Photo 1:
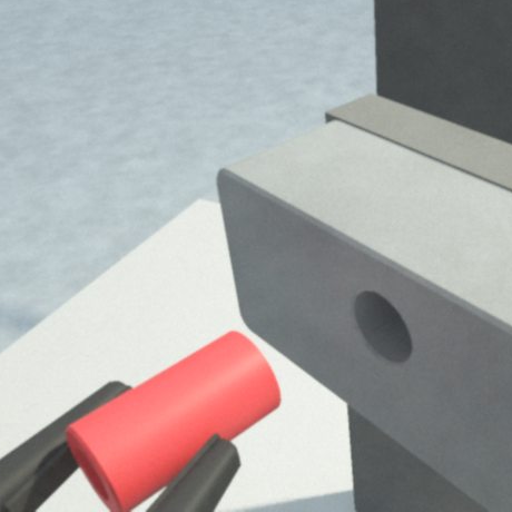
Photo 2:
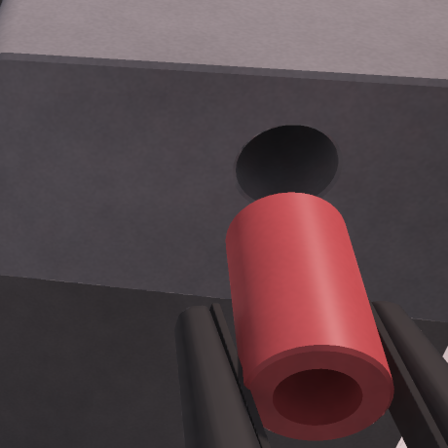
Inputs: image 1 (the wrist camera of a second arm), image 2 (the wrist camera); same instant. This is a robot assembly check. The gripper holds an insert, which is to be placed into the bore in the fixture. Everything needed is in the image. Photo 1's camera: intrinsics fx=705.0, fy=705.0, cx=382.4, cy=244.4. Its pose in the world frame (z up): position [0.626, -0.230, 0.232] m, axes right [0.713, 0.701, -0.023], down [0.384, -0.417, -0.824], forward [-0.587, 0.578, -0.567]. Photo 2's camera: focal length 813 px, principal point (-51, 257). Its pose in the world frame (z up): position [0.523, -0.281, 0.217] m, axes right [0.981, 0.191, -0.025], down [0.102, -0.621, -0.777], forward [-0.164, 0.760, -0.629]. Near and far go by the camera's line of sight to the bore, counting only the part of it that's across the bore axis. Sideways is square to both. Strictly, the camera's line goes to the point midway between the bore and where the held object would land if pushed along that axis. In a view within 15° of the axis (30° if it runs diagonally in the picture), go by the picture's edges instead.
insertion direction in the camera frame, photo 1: [0.70, -0.42, 0.58]
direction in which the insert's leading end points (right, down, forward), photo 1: [0.70, -0.42, 0.58]

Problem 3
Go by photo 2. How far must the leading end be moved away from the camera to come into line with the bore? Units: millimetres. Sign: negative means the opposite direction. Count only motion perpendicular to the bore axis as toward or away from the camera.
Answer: 6

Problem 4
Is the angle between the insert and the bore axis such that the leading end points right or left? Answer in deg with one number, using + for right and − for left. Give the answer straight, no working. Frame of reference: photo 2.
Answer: 0.0
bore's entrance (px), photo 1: (380, 328)
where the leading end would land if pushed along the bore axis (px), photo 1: (363, 299)
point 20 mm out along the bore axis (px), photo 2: (303, 243)
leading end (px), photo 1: (252, 370)
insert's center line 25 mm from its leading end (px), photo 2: (311, 372)
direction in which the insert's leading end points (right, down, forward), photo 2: [0.19, -0.62, 0.76]
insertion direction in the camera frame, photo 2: [0.19, -0.62, 0.76]
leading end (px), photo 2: (284, 239)

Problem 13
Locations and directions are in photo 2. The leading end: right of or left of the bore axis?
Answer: left
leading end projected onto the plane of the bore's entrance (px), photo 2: (265, 141)
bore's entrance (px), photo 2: (286, 168)
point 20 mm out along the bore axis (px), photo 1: (299, 384)
